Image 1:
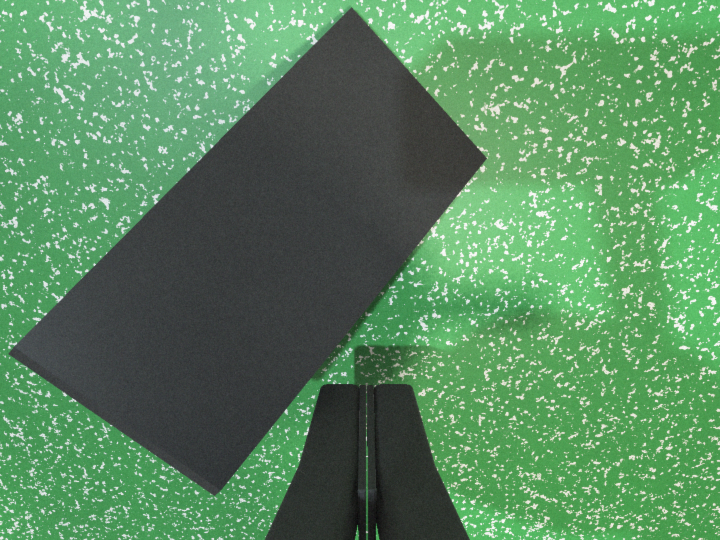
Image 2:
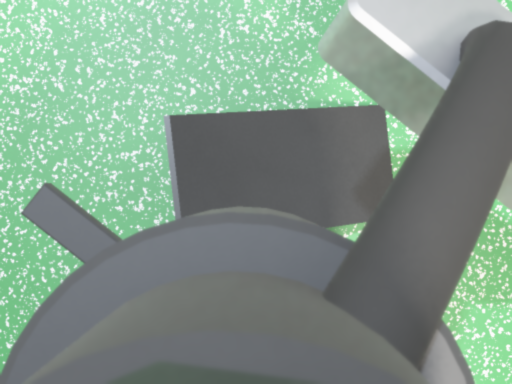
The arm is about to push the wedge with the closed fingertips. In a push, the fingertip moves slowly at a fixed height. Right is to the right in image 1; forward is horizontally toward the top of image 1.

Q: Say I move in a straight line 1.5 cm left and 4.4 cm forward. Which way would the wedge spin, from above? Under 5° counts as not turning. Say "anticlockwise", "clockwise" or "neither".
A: anticlockwise
